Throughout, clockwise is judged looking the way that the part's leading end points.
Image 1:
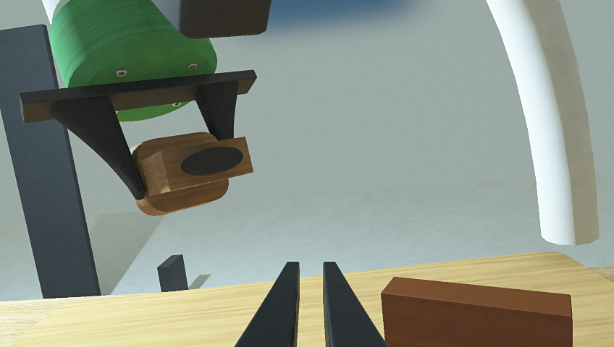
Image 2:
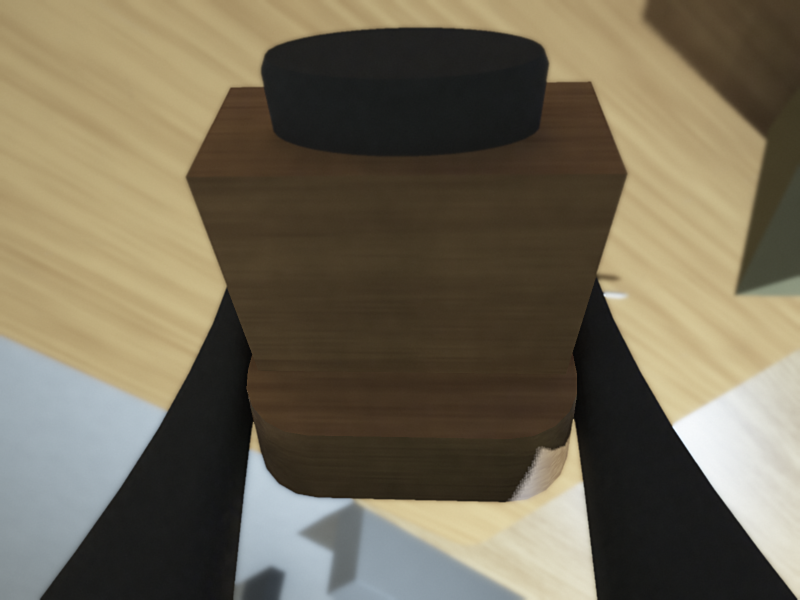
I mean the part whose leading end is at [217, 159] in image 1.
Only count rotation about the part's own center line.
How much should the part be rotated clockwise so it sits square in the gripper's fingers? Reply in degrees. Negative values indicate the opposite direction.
2
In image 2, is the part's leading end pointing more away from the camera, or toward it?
toward
